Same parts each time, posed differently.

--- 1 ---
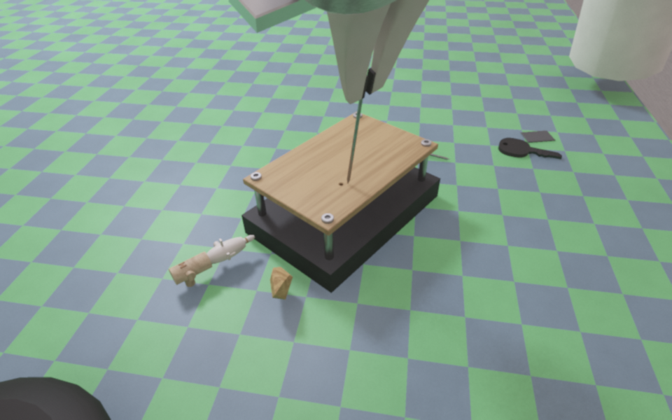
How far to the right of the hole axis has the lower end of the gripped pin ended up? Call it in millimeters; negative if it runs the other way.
4
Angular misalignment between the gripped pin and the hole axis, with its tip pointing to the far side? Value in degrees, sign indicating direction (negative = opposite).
-6
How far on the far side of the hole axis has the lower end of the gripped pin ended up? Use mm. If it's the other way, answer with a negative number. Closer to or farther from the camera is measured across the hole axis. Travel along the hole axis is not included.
0
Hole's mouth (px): (341, 184)
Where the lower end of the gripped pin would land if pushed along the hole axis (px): (347, 184)

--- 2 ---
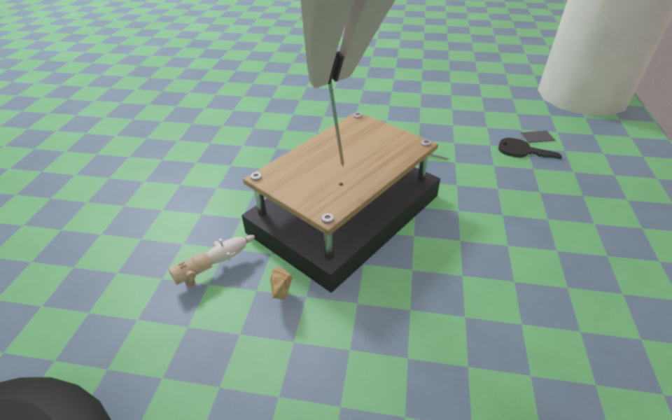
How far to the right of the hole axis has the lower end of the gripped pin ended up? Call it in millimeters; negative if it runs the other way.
1
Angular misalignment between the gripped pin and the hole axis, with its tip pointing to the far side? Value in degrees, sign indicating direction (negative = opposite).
5
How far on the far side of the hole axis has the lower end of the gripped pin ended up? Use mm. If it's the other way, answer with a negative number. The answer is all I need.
-2
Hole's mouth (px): (341, 184)
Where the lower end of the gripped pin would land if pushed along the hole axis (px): (343, 185)

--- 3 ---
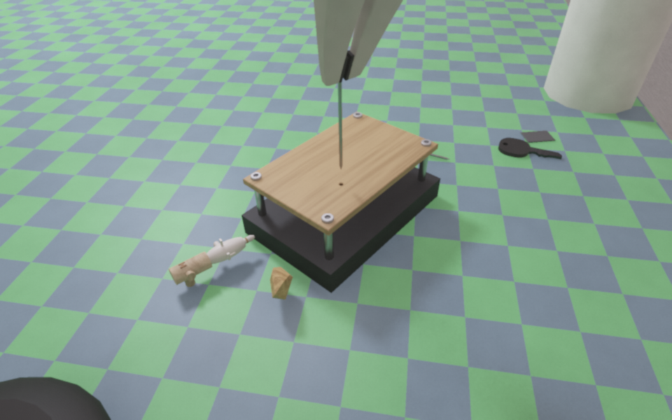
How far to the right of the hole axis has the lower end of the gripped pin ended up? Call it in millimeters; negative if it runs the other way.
0
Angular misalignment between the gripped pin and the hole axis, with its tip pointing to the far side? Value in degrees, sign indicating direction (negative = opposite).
0
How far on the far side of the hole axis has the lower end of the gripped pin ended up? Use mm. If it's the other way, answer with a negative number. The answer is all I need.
0
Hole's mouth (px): (341, 184)
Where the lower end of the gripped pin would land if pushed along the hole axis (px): (341, 184)

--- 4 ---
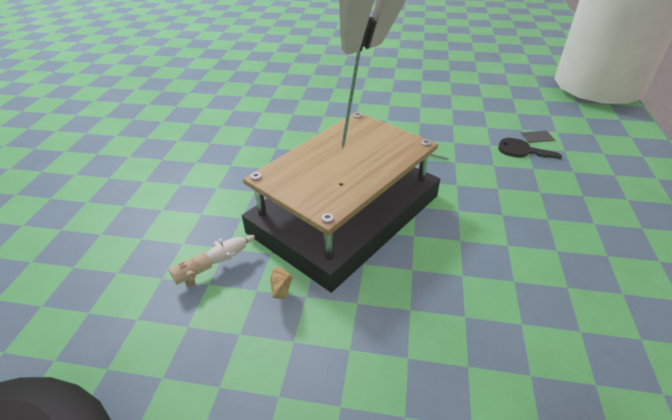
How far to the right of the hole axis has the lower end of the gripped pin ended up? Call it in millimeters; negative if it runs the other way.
1
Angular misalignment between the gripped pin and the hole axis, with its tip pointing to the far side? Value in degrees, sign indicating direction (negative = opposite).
-5
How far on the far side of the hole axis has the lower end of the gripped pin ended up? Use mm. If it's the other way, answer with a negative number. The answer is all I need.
-1
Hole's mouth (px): (341, 184)
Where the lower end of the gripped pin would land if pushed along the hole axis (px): (342, 185)

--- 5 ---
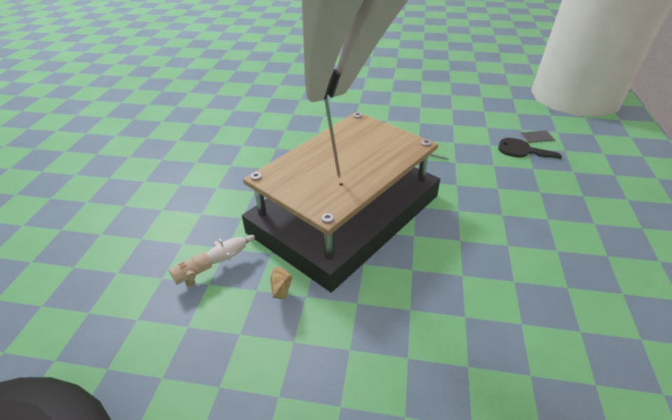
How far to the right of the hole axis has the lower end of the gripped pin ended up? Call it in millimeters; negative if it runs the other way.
-1
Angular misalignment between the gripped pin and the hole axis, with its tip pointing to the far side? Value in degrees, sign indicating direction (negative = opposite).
3
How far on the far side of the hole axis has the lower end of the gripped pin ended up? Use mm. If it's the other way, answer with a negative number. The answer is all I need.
2
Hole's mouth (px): (341, 184)
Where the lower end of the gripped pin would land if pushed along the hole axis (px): (339, 181)

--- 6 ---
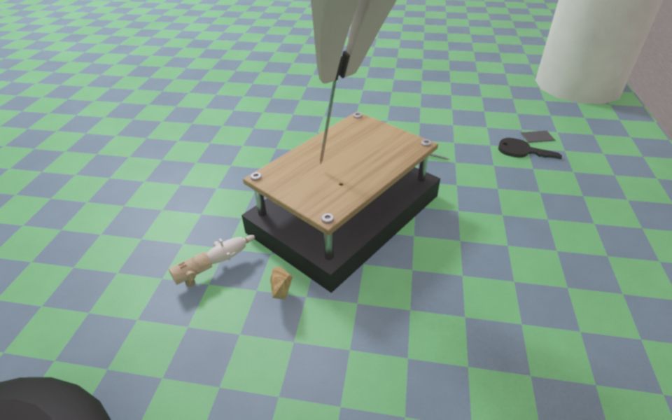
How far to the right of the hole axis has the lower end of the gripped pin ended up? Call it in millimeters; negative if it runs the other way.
-11
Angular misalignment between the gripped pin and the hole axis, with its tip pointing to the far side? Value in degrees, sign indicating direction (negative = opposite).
-4
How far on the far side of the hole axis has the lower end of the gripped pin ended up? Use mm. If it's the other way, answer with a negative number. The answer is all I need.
14
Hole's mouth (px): (341, 184)
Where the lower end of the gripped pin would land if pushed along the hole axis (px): (320, 169)

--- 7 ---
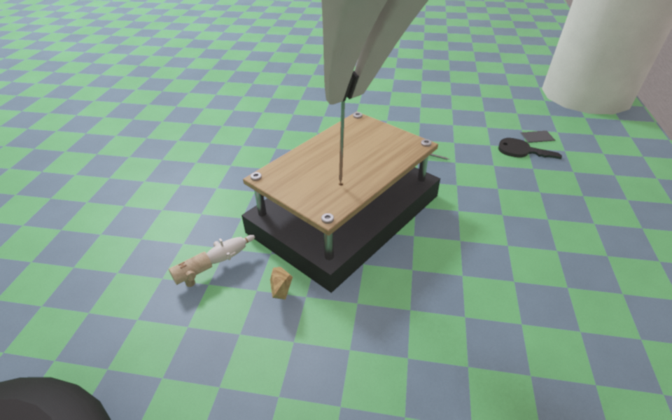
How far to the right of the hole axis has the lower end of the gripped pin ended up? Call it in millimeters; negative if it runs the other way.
0
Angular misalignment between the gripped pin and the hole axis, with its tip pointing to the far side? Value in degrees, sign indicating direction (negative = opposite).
1
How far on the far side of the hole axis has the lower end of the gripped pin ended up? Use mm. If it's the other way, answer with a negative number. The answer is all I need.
-2
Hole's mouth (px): (341, 184)
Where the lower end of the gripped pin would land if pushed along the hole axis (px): (340, 185)

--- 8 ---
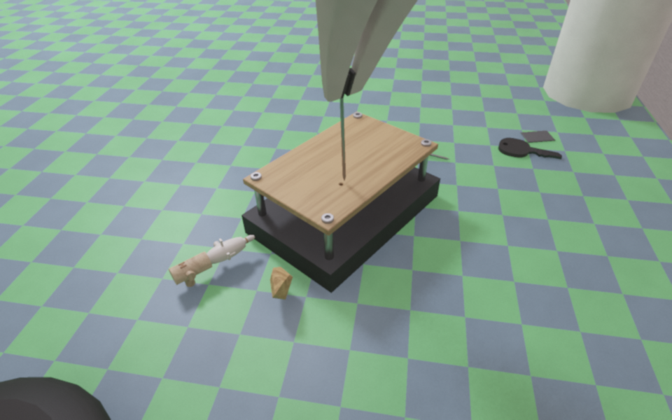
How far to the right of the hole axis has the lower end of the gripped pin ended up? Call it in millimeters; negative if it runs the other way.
2
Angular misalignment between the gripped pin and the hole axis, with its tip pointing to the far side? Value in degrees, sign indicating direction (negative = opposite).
0
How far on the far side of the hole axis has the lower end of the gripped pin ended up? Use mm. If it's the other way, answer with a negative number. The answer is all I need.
1
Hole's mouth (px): (341, 184)
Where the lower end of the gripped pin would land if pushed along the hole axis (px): (344, 182)
